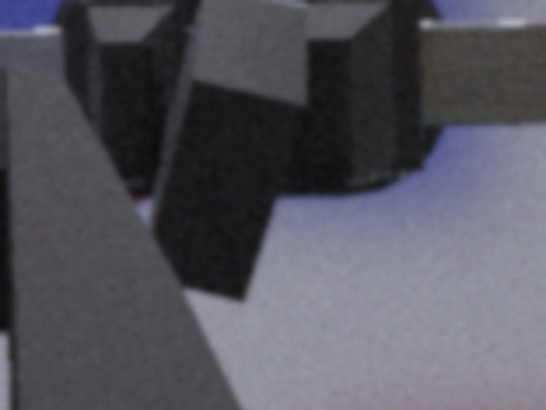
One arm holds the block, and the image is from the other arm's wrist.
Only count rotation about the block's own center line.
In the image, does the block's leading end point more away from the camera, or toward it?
toward
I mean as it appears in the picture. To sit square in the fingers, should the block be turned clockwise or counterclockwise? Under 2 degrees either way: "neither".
counterclockwise
